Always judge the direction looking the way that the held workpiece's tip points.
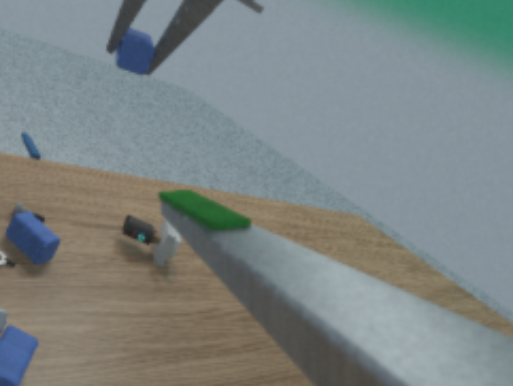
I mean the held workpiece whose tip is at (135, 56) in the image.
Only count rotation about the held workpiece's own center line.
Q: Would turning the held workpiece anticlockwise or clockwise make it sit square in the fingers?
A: anticlockwise
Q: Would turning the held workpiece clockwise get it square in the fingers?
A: no
